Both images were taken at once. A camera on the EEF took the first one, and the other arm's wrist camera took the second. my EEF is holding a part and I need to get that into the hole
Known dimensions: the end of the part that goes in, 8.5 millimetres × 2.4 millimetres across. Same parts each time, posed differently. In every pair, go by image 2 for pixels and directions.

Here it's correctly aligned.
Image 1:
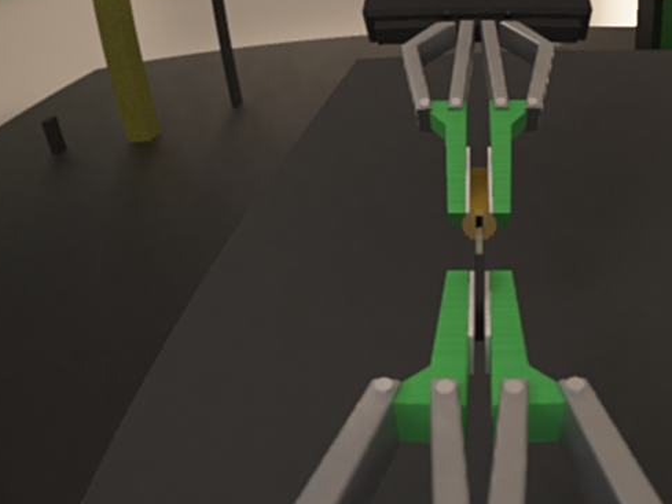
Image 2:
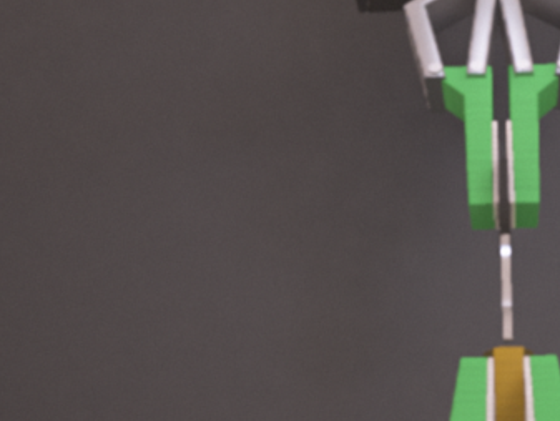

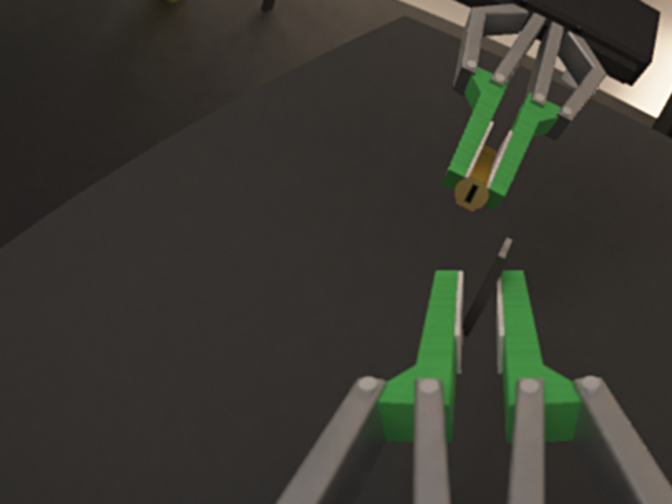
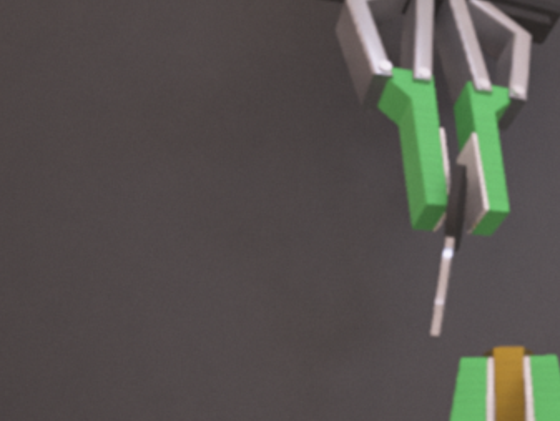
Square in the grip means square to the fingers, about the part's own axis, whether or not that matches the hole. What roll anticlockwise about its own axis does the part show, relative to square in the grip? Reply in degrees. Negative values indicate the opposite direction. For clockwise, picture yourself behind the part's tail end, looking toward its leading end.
-24

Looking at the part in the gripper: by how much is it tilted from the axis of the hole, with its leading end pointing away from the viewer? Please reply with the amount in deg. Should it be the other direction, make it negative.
0

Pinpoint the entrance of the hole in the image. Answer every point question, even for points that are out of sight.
(508, 354)

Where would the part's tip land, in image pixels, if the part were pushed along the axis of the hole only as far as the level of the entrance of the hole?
(434, 364)

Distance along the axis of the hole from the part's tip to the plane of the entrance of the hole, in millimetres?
8.9 mm

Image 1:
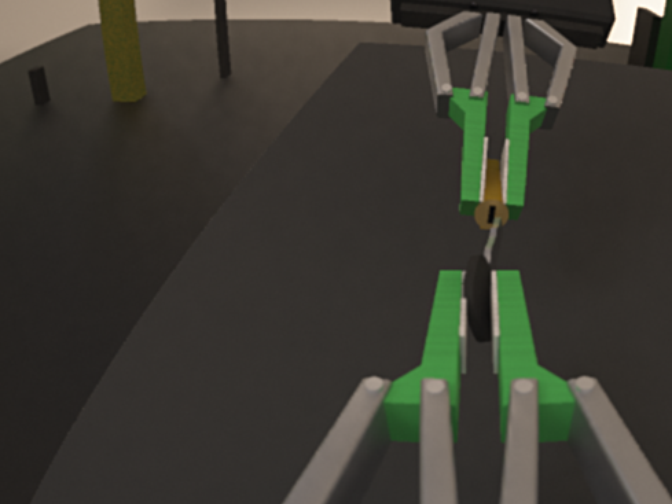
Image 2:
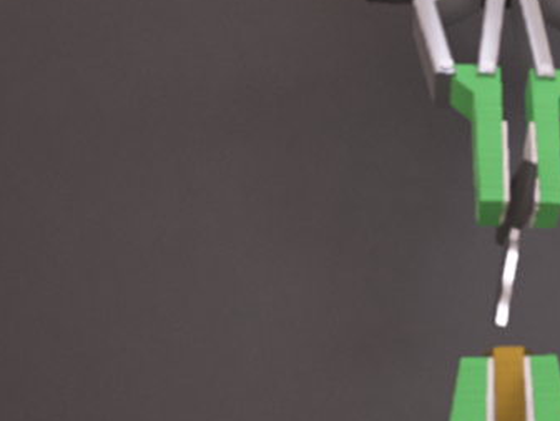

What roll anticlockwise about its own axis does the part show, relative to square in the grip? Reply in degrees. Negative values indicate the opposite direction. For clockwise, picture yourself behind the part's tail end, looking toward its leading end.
15

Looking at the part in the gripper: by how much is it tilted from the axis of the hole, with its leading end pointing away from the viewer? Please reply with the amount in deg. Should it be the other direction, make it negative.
-8

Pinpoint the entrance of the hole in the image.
(508, 354)

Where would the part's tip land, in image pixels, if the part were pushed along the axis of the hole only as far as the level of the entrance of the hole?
(499, 352)

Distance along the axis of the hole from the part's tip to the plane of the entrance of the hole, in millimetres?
8.2 mm
